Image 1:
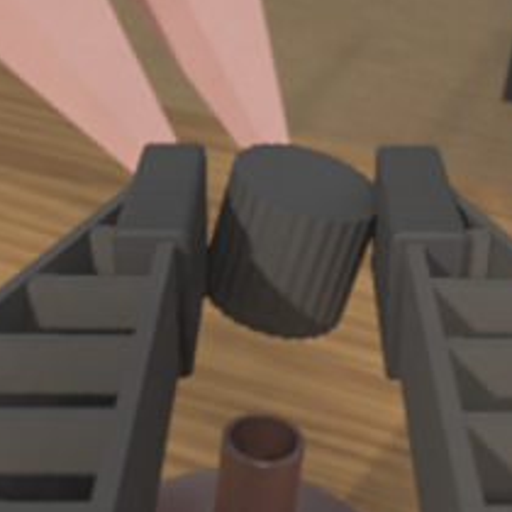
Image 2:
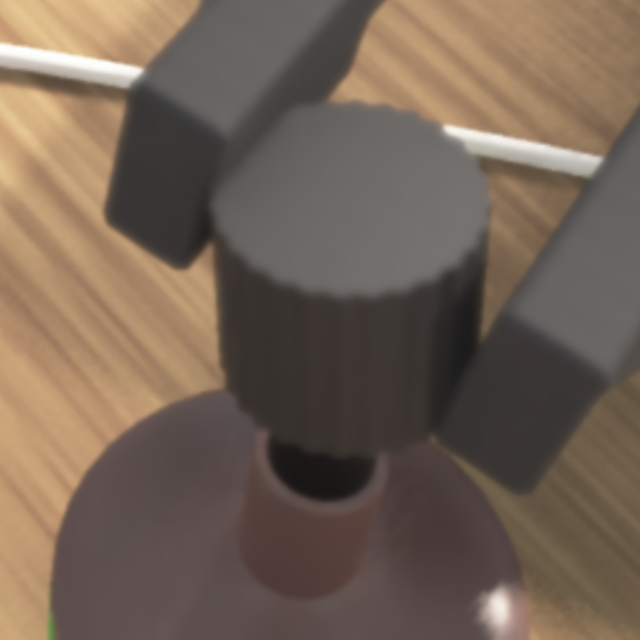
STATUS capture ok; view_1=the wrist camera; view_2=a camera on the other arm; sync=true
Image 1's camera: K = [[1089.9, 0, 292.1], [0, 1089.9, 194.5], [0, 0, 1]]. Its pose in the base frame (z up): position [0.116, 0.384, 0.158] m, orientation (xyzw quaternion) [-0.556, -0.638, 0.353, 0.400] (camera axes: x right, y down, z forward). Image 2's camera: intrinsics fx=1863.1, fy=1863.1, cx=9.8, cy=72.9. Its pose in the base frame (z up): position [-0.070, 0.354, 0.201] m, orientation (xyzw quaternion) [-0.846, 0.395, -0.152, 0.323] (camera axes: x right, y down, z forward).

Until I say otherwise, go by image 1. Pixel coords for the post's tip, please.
[263, 437]
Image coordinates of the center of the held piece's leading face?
[271, 294]
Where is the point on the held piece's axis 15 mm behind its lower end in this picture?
[306, 188]
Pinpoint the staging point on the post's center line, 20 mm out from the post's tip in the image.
[281, 303]
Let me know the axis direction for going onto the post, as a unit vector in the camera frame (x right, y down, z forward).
[-0.12, 0.89, 0.43]
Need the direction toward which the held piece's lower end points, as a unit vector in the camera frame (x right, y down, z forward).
[-0.28, 0.85, 0.44]
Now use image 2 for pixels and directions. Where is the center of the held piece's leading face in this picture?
[346, 354]
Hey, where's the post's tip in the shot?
[321, 452]
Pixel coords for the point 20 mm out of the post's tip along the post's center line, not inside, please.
[357, 308]
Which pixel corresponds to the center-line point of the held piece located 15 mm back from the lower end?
[348, 205]
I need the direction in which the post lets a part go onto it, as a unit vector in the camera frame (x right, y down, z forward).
[0.00, 0.67, 0.74]
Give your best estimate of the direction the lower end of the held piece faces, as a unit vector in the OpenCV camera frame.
[0.11, 0.75, 0.65]
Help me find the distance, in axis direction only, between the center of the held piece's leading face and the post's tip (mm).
19 mm
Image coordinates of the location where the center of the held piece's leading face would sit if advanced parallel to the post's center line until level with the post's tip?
[313, 490]
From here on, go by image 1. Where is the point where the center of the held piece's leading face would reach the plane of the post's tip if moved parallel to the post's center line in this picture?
[255, 420]
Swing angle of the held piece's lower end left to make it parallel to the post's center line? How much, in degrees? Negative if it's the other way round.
-9
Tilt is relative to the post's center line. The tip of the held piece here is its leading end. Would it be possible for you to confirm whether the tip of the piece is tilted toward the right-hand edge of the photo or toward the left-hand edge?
It is tilted toward the left-hand edge.
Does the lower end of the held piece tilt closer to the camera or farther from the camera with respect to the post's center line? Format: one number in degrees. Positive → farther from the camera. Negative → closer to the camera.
1
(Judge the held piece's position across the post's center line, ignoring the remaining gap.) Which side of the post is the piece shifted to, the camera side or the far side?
The far side, 3 mm.
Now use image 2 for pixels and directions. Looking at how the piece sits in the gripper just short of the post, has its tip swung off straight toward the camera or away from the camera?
Its tip has swung 5° toward the camera.
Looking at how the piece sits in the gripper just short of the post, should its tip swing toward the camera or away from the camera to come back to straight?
Its tip should swing 5° away from the camera.
